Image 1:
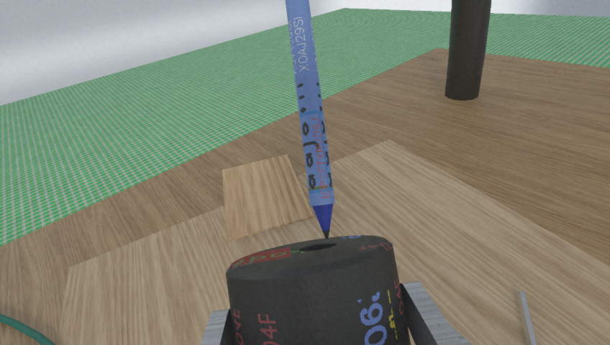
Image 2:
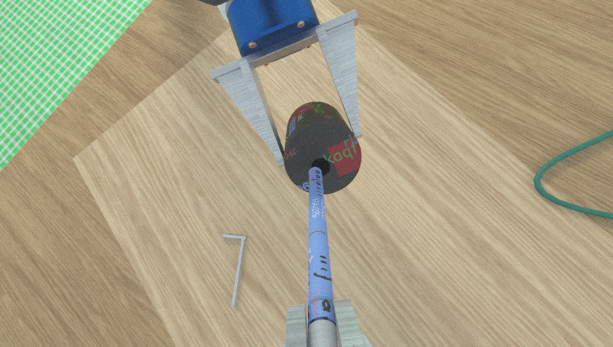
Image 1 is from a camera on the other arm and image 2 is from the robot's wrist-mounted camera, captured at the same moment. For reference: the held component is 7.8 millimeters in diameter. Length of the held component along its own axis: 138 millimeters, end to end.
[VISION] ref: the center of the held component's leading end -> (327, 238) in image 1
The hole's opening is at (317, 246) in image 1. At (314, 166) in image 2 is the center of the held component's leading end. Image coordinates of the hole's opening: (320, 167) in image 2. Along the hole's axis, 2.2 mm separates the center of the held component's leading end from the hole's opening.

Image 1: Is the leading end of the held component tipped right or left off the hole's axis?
Left

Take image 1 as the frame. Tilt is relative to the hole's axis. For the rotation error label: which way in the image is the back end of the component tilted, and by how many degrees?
Right, 2°

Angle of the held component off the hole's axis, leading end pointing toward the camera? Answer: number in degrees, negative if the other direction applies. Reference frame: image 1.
0

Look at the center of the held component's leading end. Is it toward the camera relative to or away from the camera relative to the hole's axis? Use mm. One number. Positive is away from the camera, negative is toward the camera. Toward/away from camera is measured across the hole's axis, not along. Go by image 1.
-2.4

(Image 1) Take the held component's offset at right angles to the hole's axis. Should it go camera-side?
No.

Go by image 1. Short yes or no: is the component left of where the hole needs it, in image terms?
No

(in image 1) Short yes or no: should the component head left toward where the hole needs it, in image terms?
Yes
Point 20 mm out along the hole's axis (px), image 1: (307, 184)
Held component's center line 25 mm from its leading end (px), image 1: (316, 158)
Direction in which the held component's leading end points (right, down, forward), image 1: [0.12, 0.99, -0.09]
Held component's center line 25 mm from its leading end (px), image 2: (315, 182)
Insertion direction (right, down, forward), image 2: [-0.03, -0.35, 0.94]
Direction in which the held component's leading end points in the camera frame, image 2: [0.00, -0.37, 0.93]
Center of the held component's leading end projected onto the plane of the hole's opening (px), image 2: (314, 165)
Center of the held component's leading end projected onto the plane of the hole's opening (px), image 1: (328, 246)

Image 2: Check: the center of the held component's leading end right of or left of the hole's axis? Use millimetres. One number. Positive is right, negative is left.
-3.6

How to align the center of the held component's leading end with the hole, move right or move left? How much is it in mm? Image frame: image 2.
Right, 3.6 mm
